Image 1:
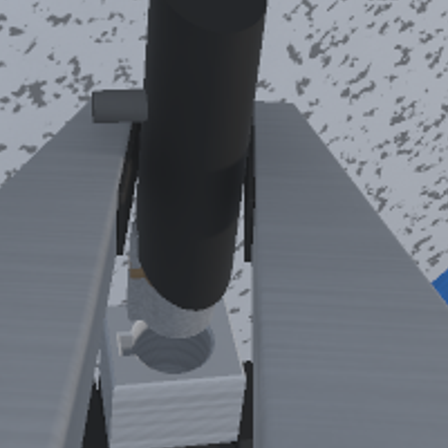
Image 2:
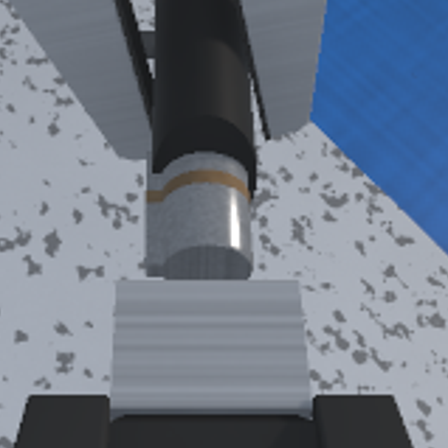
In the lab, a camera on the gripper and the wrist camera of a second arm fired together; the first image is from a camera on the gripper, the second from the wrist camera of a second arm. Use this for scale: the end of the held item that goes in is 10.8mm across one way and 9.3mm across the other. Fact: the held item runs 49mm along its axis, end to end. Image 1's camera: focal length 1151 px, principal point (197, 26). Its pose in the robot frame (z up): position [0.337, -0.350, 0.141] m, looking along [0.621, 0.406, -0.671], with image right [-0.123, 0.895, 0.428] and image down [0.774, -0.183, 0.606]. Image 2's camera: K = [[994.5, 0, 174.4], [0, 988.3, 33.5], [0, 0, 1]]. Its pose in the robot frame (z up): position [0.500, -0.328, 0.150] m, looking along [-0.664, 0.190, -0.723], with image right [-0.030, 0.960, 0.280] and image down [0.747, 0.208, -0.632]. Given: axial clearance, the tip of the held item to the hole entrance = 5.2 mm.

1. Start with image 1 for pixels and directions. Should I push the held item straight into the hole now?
Yes. It's lined up and straight, so slide it straight in.
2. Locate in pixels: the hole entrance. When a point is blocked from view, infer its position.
(172, 339)
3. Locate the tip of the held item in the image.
(176, 310)
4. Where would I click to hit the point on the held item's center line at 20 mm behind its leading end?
(188, 188)
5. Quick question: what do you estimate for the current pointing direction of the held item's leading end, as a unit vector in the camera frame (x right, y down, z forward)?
[-0.08, 0.83, 0.55]
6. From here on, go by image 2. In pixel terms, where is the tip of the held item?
(206, 271)
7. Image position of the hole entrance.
(205, 317)
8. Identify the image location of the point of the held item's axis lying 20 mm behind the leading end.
(202, 120)
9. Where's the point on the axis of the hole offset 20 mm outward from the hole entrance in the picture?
(201, 156)
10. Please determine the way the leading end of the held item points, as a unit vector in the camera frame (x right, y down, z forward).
[0.00, 0.68, -0.73]
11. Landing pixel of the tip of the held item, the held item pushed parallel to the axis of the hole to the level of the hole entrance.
(208, 317)
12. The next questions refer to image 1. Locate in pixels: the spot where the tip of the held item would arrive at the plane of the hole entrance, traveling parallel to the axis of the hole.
(173, 339)
